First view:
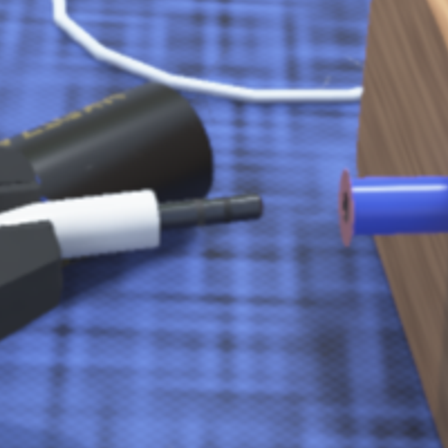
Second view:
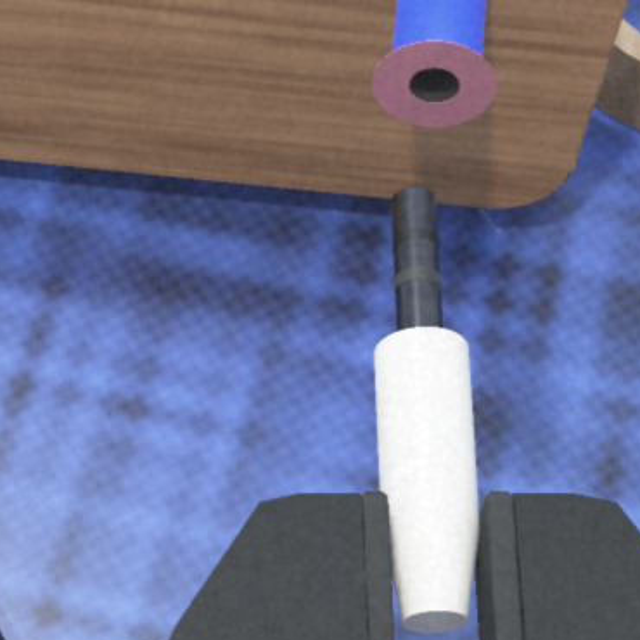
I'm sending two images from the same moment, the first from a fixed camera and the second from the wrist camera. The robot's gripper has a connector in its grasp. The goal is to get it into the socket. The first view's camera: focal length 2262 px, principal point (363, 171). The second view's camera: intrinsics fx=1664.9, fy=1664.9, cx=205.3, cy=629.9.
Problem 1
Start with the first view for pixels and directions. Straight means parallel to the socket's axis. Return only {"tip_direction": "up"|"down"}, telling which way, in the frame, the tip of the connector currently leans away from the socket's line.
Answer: {"tip_direction": "up"}

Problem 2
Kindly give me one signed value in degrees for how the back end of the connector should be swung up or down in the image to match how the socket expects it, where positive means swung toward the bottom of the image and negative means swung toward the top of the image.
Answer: -5°

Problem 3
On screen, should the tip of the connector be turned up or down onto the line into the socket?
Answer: down

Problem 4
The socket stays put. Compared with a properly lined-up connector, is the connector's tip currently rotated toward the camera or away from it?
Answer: The tip is rotated 5° away from the camera.

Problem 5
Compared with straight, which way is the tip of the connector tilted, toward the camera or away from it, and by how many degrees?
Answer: Away from the camera, 5°

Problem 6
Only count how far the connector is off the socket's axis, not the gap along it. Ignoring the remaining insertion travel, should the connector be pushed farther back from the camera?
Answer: No.

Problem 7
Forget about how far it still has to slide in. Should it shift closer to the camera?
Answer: Yes
